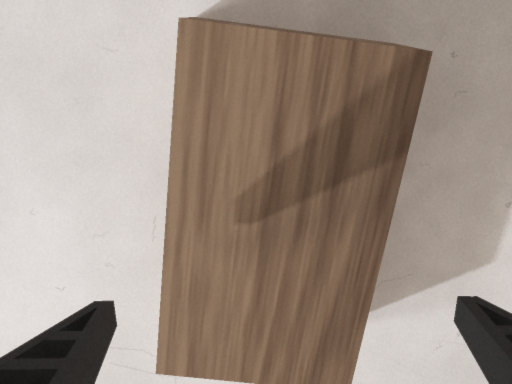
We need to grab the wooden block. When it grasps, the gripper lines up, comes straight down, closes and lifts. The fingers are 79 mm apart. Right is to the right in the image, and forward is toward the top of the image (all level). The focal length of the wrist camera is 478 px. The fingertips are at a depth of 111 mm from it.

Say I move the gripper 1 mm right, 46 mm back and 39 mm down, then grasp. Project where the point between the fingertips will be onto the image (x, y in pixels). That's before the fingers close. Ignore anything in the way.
[278, 358]

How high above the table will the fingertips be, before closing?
13 mm

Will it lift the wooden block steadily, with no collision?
No.
